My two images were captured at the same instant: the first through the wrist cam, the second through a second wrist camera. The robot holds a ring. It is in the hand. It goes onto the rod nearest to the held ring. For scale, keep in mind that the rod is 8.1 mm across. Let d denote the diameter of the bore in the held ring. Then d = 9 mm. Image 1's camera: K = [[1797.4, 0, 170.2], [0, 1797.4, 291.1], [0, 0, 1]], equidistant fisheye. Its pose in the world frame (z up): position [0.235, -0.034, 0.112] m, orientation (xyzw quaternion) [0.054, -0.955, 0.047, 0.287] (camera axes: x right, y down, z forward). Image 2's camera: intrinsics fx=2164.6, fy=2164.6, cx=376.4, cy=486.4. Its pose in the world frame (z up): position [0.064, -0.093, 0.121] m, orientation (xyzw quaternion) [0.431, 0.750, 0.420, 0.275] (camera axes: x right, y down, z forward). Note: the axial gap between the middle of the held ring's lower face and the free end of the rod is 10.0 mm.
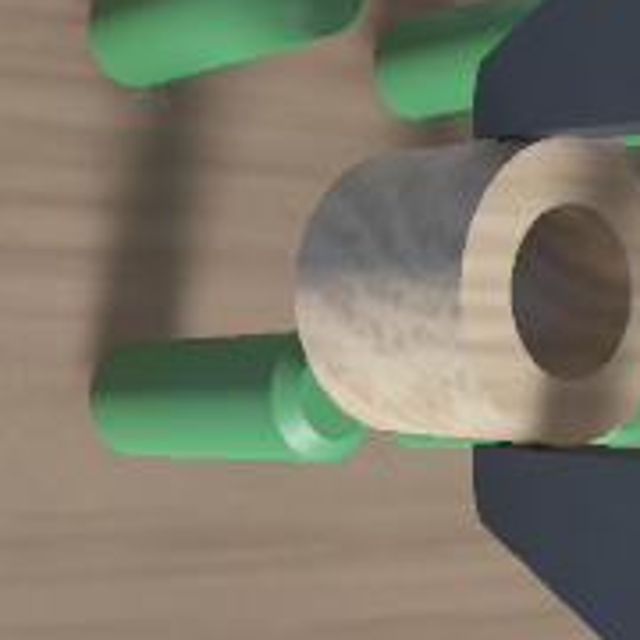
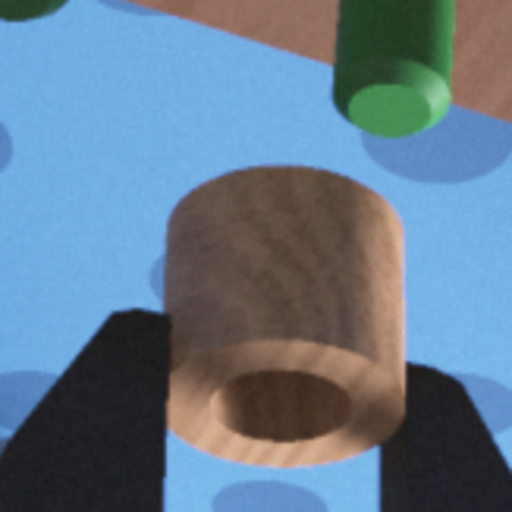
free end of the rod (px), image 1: (335, 394)
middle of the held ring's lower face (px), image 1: (401, 291)
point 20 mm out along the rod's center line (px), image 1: (572, 388)
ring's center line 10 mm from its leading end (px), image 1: (527, 291)
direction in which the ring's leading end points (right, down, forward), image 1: [-0.56, 0.00, 0.83]
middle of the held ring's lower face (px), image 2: (284, 233)
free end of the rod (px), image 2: (389, 111)
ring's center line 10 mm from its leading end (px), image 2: (282, 362)
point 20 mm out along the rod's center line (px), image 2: (374, 358)
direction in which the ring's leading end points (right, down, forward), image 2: [-0.01, -0.88, 0.48]
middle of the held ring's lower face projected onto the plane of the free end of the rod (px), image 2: (295, 115)
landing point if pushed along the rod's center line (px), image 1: (292, 301)
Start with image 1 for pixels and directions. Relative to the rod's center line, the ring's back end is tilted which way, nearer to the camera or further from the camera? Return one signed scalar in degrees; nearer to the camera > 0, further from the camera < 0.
0
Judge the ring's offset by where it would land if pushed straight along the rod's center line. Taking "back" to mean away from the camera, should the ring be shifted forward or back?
back
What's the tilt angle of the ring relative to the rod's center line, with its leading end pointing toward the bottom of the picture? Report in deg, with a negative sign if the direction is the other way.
-3
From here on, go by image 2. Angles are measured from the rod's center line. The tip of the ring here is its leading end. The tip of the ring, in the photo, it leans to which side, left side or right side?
left
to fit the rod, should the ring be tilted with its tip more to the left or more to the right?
right
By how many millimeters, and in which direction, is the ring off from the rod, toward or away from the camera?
1.2 mm away from the camera
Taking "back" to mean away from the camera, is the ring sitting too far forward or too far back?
too far back
